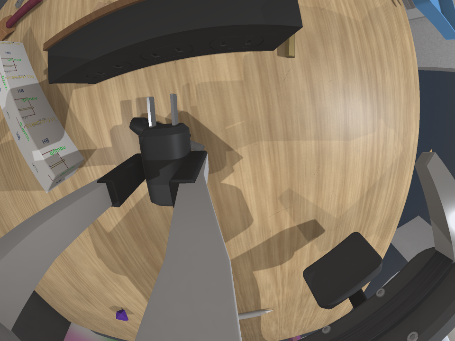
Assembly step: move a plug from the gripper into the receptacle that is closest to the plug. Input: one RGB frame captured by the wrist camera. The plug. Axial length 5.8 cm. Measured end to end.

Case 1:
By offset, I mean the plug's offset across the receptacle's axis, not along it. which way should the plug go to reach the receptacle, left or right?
right
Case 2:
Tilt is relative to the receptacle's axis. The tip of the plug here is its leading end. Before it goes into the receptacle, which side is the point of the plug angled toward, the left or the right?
It's angled toward the right.
